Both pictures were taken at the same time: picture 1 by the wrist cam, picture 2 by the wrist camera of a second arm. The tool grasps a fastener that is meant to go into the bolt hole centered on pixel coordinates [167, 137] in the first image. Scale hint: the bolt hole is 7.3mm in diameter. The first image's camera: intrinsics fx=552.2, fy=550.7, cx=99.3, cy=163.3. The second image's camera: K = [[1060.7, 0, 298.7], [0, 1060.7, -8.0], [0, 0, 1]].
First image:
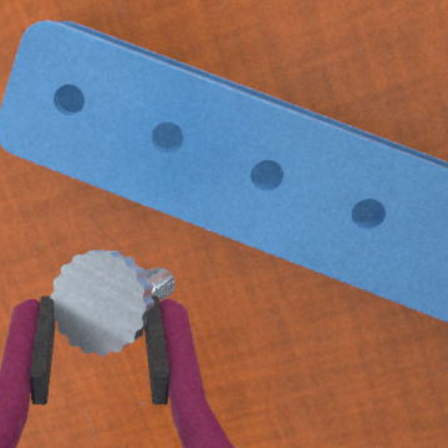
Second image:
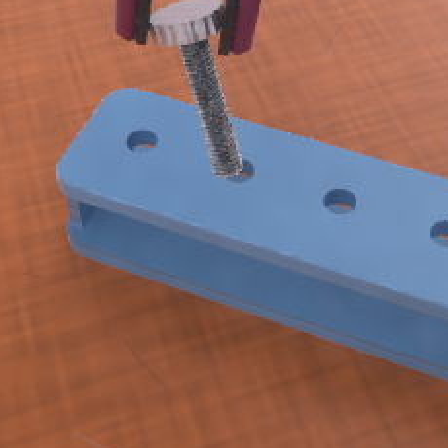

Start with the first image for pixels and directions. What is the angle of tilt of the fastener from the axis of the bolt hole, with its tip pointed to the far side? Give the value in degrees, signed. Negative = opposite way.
20
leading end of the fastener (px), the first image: [160, 282]
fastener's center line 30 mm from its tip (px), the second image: [190, 29]

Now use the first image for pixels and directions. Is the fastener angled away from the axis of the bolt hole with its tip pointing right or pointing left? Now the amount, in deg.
right, 15°
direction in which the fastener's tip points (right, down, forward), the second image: [0.22, 0.93, 0.31]
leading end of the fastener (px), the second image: [228, 171]
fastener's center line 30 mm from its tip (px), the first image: [106, 299]
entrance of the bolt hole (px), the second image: [238, 170]
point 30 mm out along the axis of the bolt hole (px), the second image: [236, 74]

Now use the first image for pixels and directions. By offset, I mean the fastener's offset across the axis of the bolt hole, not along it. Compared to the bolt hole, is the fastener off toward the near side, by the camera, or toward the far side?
Toward the far side, 23.5 mm.
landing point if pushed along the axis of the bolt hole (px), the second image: [231, 255]
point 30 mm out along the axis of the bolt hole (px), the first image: [164, 171]
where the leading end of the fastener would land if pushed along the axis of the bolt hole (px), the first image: [163, 232]
